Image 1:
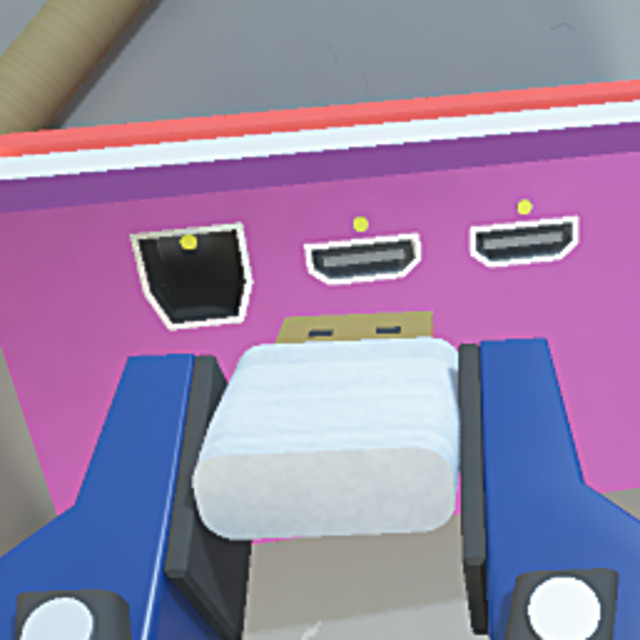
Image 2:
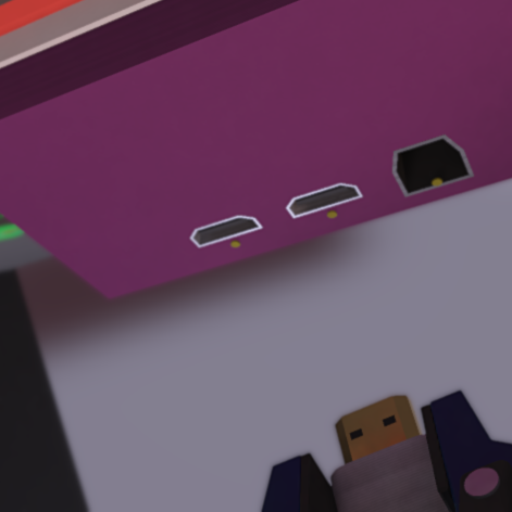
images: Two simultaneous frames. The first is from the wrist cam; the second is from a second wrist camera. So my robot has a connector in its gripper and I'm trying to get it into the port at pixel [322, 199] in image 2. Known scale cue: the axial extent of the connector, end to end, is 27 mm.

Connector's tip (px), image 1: (361, 334)
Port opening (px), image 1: (364, 260)
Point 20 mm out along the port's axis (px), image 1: (378, 319)
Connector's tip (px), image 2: (370, 409)
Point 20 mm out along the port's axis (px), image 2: (328, 281)
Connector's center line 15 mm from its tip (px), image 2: (395, 492)
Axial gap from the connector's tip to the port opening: 42.6 mm
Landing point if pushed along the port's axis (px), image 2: (350, 219)
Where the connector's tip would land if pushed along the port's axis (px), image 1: (336, 199)
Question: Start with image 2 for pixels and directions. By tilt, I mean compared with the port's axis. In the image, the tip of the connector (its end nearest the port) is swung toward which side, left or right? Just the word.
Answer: left
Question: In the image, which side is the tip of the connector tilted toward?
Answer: Left
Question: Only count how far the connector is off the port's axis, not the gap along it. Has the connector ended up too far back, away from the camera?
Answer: Yes
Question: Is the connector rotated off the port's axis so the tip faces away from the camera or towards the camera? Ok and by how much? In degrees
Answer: Away, 2.6°
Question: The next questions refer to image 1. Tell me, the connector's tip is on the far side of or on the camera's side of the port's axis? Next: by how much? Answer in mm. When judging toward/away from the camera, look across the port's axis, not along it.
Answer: Camera's side, 9.2 mm
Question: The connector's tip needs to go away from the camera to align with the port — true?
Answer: Yes
